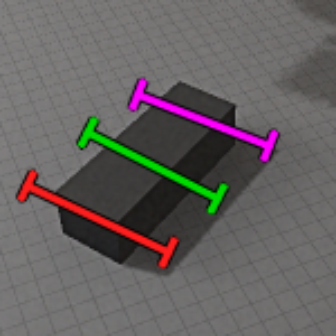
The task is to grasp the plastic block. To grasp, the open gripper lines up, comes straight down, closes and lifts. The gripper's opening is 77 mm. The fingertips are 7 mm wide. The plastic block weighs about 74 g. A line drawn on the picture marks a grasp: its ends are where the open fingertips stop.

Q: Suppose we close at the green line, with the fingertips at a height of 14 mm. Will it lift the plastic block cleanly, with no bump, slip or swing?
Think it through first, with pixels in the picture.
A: Open fingertips: (87, 132) and (217, 198)
Way in: clear.
The fingers overlap it by 13 mm from their tips.
Width at the pads: 33 mm
Once gripped, the pads press on it head-on.
Weight: about 74 g
Center of mass: (152, 166), 1 mm horizontally from the middle of where it's gripped
The pads can hold that.
Answer: Yes.
